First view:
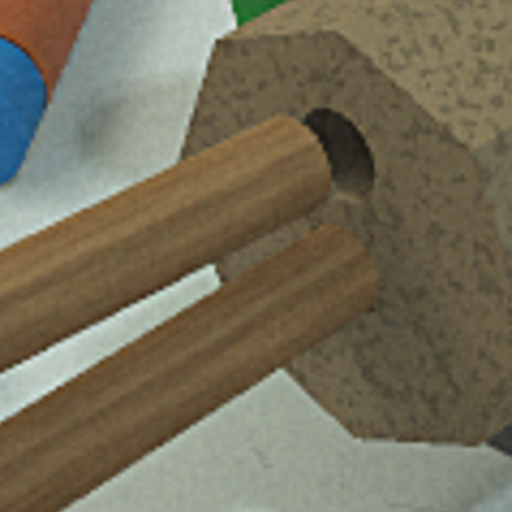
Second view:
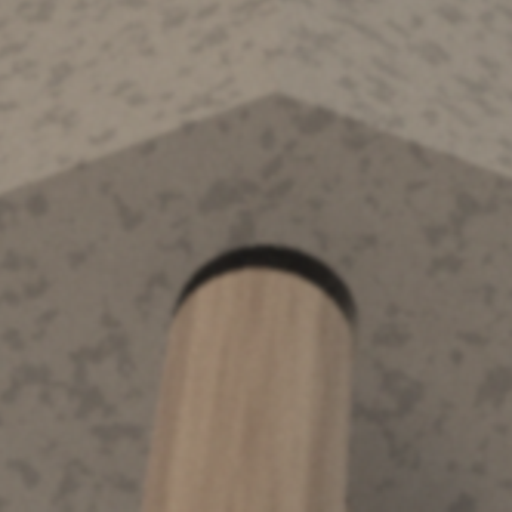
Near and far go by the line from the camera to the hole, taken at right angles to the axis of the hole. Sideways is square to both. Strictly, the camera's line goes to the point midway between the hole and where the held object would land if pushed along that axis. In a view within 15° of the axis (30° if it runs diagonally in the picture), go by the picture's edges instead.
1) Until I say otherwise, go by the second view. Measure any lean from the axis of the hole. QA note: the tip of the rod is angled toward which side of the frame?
Right
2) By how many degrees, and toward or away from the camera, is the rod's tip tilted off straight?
2 degrees, away from the camera.
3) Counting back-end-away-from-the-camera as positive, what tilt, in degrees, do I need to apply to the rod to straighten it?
2 degrees
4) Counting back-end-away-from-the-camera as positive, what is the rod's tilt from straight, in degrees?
-2 degrees
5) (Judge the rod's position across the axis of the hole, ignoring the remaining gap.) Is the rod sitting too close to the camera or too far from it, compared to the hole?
Too close
